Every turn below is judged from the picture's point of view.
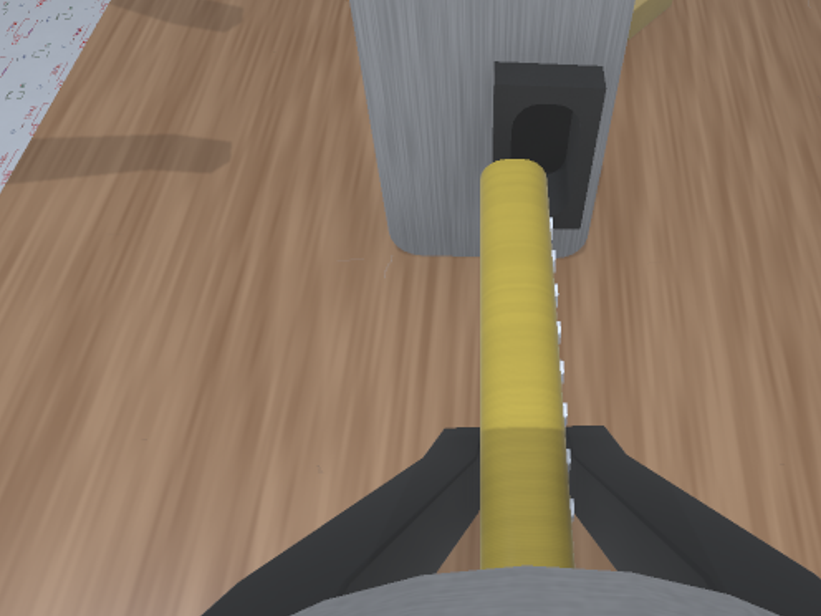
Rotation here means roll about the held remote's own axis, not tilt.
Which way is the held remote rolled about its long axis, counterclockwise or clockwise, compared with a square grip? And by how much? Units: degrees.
0°
